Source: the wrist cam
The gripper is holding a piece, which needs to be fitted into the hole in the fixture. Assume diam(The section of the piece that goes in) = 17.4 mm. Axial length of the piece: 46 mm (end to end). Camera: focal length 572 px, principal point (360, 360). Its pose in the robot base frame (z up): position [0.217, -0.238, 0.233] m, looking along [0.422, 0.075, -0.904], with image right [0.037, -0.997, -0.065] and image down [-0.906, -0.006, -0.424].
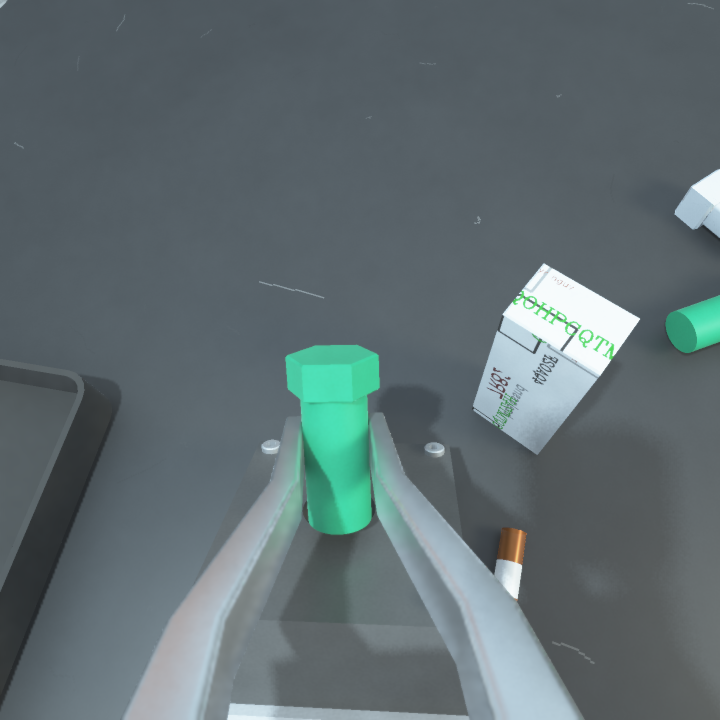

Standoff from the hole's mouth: 4.4 mm
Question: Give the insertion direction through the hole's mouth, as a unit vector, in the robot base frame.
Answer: [-0.69, 0.00, -0.73]
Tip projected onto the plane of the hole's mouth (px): (340, 530)
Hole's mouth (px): (339, 508)
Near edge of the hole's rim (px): (340, 531)
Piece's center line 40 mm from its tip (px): (332, 378)
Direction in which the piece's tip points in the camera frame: [0.04, 0.96, 0.26]
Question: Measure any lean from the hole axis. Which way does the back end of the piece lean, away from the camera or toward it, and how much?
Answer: Away from the camera, 7 degrees.
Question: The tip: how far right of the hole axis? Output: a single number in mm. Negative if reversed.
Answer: 0.2
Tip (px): (340, 517)
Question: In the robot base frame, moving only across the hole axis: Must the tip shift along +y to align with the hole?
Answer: Yes
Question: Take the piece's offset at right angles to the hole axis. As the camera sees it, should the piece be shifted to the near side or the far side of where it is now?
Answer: the far side
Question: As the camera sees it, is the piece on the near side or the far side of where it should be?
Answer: the near side
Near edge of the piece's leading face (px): (340, 534)
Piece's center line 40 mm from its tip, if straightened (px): (334, 384)
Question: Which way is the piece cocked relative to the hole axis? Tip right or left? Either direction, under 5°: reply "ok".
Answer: ok
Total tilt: 7°
